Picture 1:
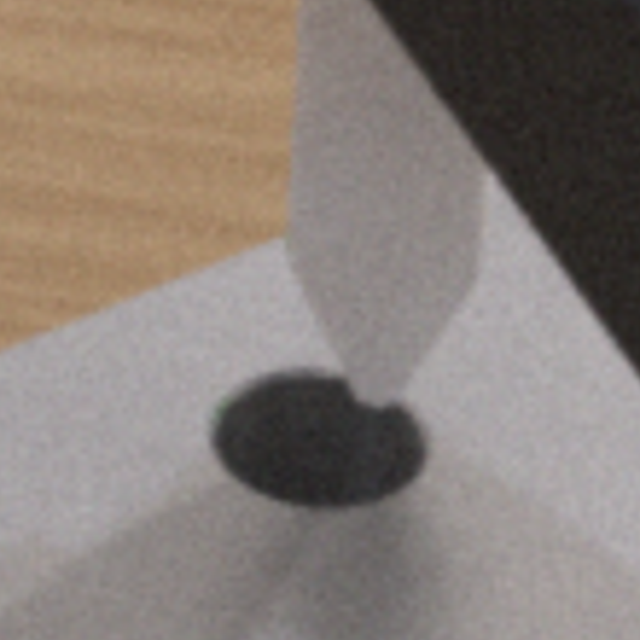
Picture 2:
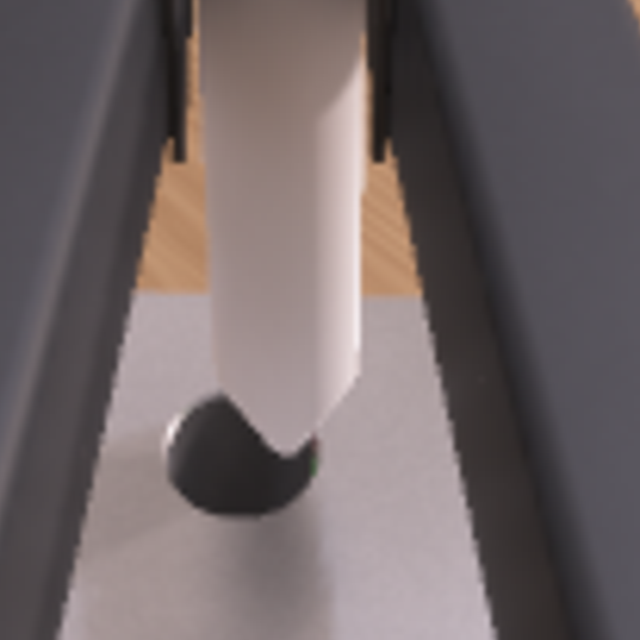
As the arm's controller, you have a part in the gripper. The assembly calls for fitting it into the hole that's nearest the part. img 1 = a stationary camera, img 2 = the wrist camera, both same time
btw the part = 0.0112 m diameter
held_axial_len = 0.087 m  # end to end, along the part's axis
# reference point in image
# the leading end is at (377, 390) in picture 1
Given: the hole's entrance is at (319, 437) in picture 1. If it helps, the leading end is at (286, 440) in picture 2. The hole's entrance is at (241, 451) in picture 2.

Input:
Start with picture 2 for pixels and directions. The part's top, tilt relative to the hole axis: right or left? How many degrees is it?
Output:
Left, 1 degree
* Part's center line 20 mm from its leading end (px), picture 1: (394, 112)
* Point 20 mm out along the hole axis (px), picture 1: (338, 159)
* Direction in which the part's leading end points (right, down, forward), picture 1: [0.03, 0.83, 0.56]
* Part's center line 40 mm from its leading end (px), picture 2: (281, 74)
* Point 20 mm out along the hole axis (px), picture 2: (238, 286)
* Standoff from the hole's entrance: 2 mm
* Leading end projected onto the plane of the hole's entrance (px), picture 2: (286, 456)
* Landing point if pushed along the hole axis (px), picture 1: (374, 419)
